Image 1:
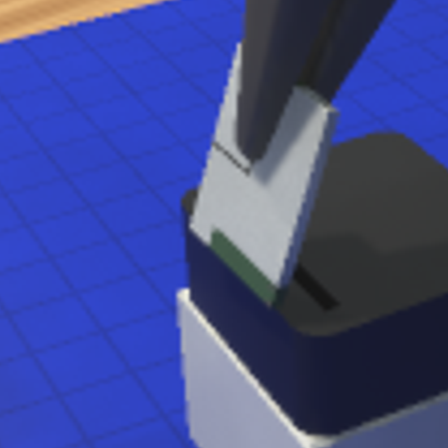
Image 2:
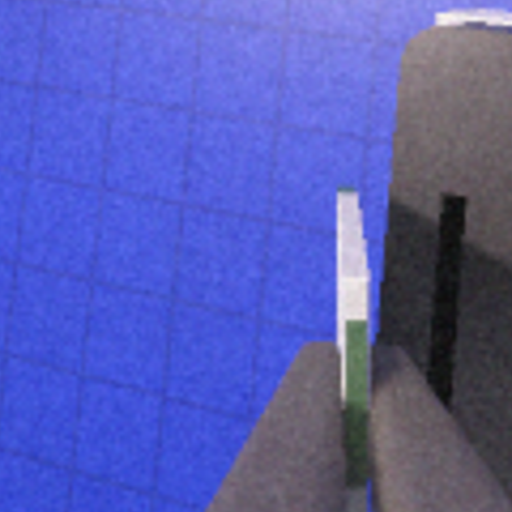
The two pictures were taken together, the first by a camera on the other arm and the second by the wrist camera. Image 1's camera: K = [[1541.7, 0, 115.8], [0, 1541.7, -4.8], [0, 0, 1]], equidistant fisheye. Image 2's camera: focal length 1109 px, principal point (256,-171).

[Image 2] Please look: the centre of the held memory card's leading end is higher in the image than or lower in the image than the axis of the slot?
higher
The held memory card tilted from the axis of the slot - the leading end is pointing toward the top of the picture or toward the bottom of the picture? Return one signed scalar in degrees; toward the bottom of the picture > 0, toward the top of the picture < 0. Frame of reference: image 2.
-4
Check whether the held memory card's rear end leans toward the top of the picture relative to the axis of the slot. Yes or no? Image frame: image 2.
no
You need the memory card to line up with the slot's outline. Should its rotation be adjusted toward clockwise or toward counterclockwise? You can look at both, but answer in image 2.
It should be adjusted toward clockwise.
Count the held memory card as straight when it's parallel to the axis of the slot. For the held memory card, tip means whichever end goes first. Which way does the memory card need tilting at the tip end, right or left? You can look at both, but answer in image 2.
Right
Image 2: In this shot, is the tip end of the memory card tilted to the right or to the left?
It's tilted to the left.
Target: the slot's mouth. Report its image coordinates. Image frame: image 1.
(294,268)
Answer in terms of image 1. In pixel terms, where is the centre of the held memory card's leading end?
(233,267)
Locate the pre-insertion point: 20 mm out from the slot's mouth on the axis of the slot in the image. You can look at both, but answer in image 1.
(289,157)
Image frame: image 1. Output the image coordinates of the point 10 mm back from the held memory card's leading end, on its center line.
(250,209)
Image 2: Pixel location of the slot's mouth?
(445,312)
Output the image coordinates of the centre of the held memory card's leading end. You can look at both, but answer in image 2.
(346,298)
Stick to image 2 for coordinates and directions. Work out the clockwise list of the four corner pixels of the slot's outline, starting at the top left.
(442,192), (466,197), (448,435), (423,429)
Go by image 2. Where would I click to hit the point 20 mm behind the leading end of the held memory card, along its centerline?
(351,373)
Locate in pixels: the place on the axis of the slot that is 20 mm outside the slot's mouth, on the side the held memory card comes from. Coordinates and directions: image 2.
(399,371)
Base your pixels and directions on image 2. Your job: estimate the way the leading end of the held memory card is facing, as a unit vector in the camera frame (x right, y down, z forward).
[0.06, 0.08, 0.99]
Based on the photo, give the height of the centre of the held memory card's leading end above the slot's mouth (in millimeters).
3.6
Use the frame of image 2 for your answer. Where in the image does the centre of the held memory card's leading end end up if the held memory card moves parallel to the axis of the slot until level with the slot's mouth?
(356,290)
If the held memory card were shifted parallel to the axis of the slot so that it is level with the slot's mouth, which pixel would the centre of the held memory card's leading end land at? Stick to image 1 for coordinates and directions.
(235,287)
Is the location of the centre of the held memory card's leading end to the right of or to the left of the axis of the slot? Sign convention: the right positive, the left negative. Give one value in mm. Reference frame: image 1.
-9.2
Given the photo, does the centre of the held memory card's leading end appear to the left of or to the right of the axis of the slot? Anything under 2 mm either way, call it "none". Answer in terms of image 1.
left
